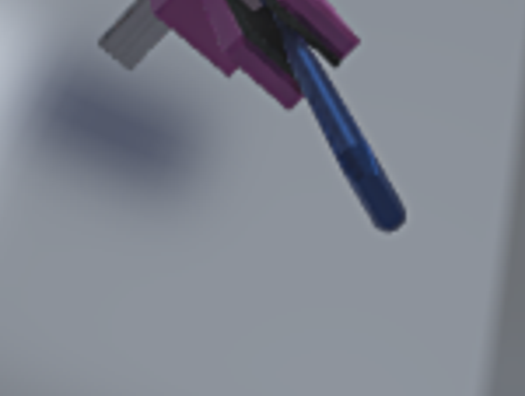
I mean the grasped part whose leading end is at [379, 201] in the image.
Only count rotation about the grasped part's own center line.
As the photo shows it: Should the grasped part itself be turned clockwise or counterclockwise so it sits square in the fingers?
counterclockwise
